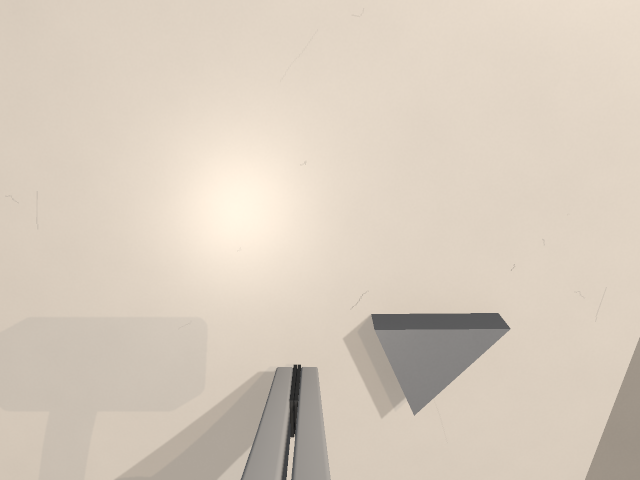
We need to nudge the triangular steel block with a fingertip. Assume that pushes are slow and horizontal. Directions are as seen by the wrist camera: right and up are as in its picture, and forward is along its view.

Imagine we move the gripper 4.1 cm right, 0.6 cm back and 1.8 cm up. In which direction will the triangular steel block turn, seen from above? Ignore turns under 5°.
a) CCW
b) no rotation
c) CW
c

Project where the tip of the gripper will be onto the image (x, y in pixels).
(420, 331)

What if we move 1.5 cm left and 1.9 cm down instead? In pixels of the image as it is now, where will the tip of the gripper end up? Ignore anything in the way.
(253, 435)
